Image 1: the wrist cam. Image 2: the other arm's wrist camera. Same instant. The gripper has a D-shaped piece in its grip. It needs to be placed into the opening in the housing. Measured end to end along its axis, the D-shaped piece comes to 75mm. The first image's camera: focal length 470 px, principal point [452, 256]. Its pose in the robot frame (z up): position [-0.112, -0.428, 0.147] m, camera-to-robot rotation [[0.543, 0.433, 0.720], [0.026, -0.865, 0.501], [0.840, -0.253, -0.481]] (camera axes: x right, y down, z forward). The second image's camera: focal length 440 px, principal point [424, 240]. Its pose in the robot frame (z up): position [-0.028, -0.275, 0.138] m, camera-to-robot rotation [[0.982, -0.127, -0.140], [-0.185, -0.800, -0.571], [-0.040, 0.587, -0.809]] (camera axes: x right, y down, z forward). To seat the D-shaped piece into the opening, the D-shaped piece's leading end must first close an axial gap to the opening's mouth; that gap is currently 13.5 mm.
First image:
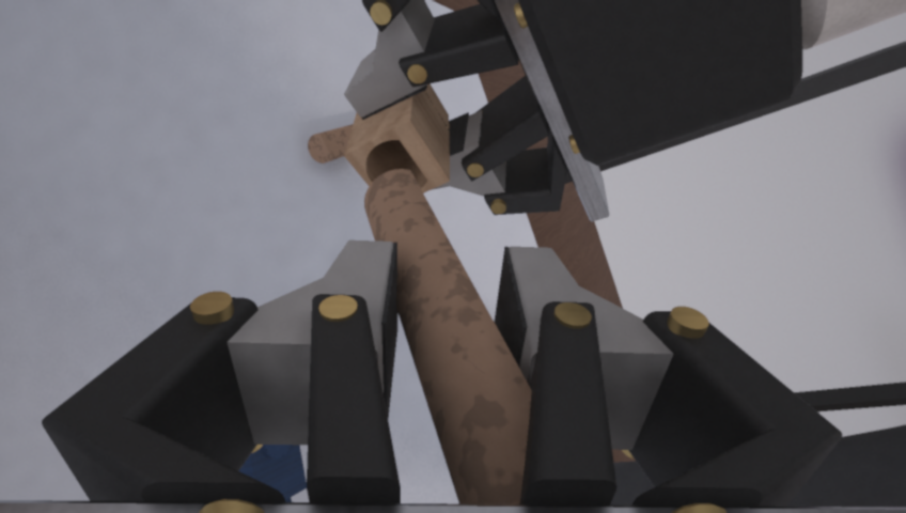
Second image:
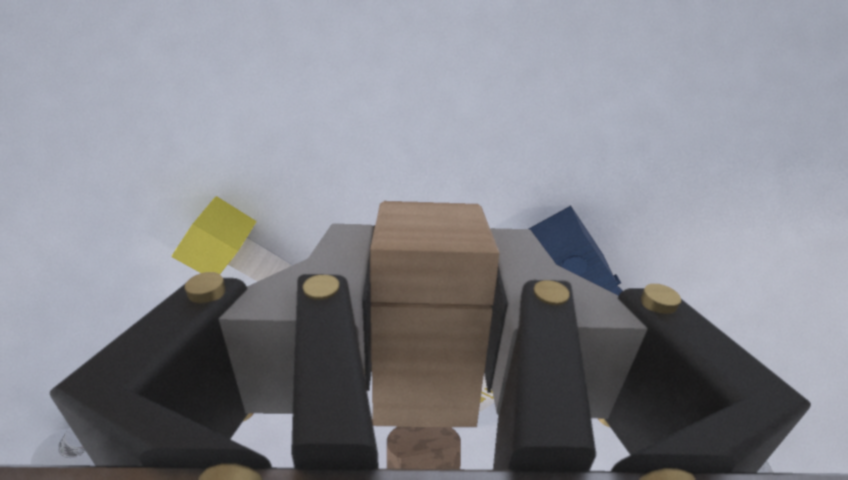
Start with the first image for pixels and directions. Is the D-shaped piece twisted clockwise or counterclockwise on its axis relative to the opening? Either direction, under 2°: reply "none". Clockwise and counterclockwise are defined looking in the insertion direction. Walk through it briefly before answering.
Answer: Across its tip, its midline runs from [372, 209] to [424, 192]
Matched to the opening, that would run from [376, 216] to [421, 185]
So it's rolled about 18° clockwise
Answer: Clockwise

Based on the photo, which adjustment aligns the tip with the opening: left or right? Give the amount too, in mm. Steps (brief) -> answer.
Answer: Tip at [398, 201], opening at [398, 168]
Gap along the axis ≈ 13.5 mm
Pushed straight in, it lands at [402, 168]
Its miss has a component of 4.3 px right
Scale that way ≈ 4.02 px/mm
Offset = 4.3 / 4.02 = 1.1 mm
Answer: Left, 1.1 mm

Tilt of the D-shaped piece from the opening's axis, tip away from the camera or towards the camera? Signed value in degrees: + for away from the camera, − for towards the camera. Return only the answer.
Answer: +10

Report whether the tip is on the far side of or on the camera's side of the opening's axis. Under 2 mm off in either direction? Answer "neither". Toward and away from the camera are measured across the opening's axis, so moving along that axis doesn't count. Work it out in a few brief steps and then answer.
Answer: The first image: tip at [398, 201], opening at [398, 168]
The second image: tip at [423, 439], opening at [424, 388]
Let g be the gap along the axis, d the offset away from the first image's camera, and s the offset to the right in the first image
s ≈ 1.1 mm
In the first image it looks 7.2 mm out along the axis: 0.55 g + 0.83 d - 0.01 s = 7.2
In the second image it looks 10.4 mm out along the axis: 0.72 g - 0.47 d + 0.51 s = 10.4
Solving: g = 13.5 mm, d = -0.3 mm
Answer: neither
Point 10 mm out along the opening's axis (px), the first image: [395, 192]
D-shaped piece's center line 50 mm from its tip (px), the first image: [470, 359]
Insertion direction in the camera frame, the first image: [-0.01, -0.69, 0.72]
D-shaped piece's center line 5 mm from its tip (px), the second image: [423, 461]
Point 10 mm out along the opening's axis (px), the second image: [422, 424]
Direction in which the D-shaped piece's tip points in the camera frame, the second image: [0.01, -0.99, -0.13]
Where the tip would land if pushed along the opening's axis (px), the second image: [426, 392]

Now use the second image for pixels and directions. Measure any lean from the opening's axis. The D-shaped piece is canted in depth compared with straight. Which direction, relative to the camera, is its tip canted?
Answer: Away from the camera

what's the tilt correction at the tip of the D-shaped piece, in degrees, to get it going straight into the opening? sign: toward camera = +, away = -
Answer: +18°

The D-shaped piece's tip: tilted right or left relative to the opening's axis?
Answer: Left

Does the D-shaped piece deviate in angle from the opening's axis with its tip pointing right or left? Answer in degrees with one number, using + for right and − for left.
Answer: -3
